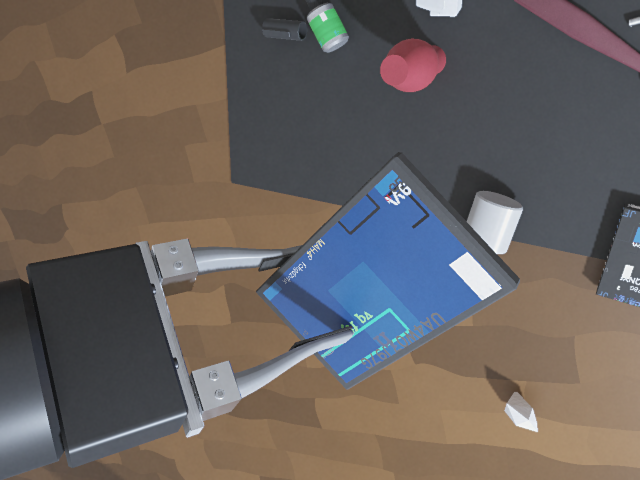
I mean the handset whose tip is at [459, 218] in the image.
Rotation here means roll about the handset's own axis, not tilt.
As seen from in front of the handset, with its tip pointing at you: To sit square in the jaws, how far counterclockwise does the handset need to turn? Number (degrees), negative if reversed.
-28.0
